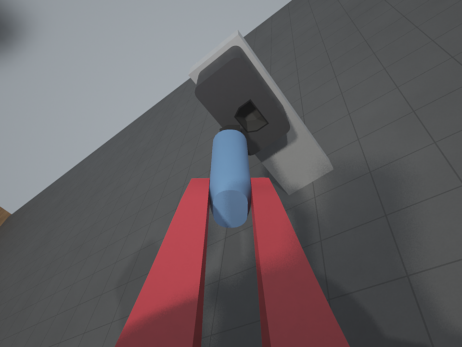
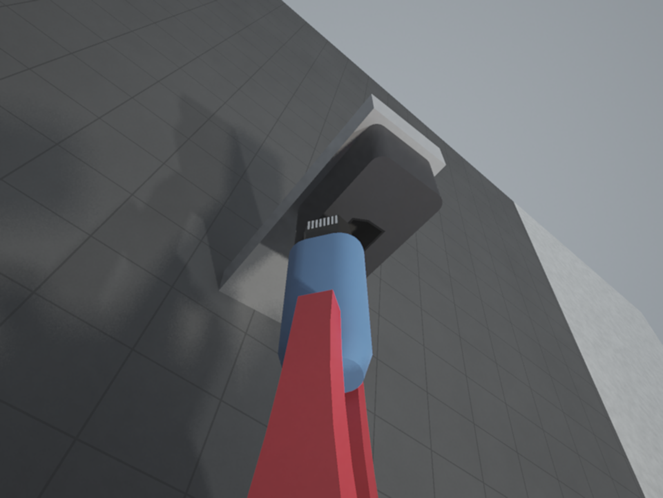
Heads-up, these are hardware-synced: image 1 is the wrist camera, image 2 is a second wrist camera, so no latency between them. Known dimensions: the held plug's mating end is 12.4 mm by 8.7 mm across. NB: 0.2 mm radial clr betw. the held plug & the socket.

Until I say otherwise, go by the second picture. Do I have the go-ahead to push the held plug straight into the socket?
Not yet. Turn the held plug 37° counterclockwise, as seen from its tail end. Shift the held plug 8.0 mm right and 7.4 mm away from the camera. Then push it straight in.
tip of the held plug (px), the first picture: (229, 137)
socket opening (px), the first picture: (250, 118)
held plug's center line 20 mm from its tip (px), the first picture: (230, 161)
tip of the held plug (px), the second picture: (326, 230)
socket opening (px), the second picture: (355, 238)
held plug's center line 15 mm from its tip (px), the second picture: (326, 265)
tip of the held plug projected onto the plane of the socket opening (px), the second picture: (327, 217)
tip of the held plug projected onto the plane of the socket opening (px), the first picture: (229, 131)
